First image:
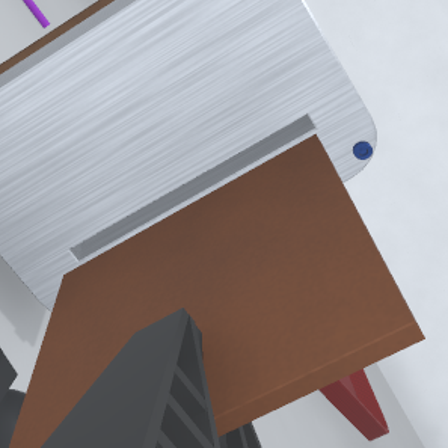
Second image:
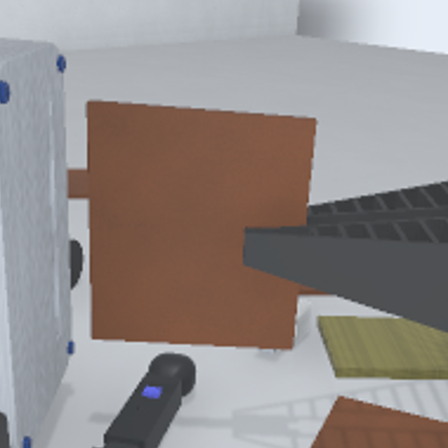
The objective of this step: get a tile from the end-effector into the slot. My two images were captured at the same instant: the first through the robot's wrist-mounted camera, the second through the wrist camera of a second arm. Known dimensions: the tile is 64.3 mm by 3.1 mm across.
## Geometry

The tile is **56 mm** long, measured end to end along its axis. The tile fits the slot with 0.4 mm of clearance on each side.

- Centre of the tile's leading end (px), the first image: (187, 212)
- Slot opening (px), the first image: (187, 191)
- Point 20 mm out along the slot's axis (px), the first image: (188, 240)
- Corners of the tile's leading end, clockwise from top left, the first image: (63, 274), (315, 133), (322, 144), (71, 283)
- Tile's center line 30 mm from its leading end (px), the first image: (188, 304)
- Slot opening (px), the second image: (54, 224)
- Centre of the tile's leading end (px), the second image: (89, 226)
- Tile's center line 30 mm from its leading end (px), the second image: (205, 234)
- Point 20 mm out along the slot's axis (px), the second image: (132, 229)
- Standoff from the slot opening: 0.0091 m
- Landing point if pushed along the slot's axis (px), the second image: (54, 224)
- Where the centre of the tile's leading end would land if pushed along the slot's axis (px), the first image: (187, 191)
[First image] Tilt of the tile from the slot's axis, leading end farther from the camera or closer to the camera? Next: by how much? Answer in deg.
0°
